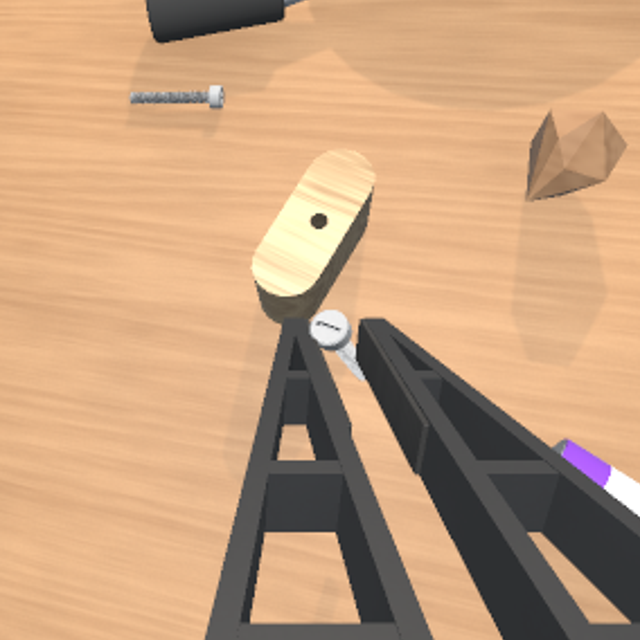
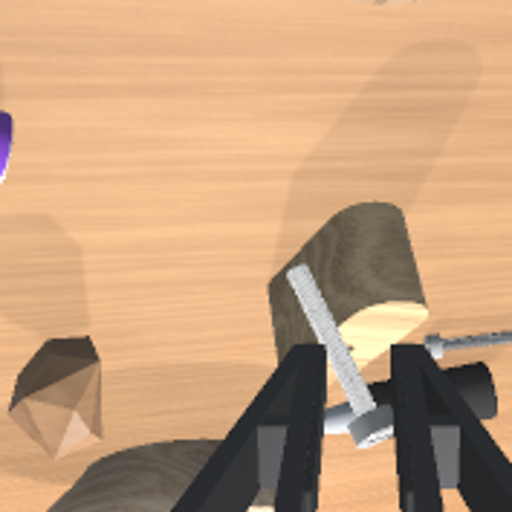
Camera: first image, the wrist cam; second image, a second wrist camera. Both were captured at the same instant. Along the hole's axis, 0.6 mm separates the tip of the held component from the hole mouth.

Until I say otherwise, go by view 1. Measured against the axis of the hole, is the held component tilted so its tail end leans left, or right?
left

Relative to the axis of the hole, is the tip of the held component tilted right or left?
right

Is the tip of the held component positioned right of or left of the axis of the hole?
right

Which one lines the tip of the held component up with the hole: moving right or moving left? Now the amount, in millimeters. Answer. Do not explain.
14.5 mm left

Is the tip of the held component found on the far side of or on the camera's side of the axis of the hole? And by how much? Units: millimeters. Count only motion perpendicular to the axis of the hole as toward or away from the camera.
40.2 mm to the camera's side

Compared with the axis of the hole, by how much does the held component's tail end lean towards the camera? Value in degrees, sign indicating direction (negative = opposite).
-1
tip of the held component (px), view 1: (363, 373)
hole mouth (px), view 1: (319, 221)
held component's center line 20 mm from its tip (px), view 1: (343, 346)
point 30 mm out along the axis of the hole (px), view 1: (319, 155)
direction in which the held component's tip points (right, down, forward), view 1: [0.44, 0.35, 0.83]
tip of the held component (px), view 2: (296, 269)
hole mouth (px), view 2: (344, 349)
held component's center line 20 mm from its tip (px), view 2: (346, 370)
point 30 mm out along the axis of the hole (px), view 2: (369, 486)
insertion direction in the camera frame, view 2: [-0.18, -0.85, 0.50]
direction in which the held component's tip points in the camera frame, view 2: [-0.44, -0.81, 0.40]
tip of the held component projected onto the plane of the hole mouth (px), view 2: (296, 266)
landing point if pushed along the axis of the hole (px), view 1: (363, 373)
